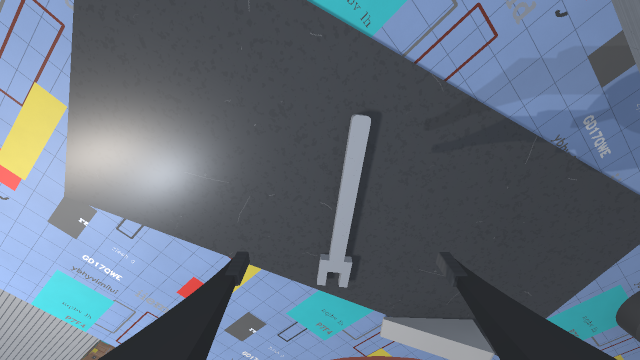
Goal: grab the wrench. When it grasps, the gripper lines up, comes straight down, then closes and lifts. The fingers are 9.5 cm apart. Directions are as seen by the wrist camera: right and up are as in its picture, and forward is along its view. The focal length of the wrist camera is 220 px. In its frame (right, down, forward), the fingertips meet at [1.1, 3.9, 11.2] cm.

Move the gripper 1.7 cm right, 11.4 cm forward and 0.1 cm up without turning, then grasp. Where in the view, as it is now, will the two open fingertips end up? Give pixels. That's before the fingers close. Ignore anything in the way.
[300, 217] and [393, 217]

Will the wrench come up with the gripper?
Yes

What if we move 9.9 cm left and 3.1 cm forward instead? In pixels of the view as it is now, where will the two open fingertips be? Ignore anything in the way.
[112, 240] and [257, 240]

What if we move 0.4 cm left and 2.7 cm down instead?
[242, 309] and [429, 310]

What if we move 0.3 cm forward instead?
[251, 254] and [432, 255]

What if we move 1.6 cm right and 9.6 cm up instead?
[280, 70] and [468, 68]

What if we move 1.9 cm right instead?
[286, 256] and [473, 257]

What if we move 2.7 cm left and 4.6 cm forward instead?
[232, 234] and [363, 234]

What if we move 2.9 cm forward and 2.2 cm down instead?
[263, 274] and [412, 275]
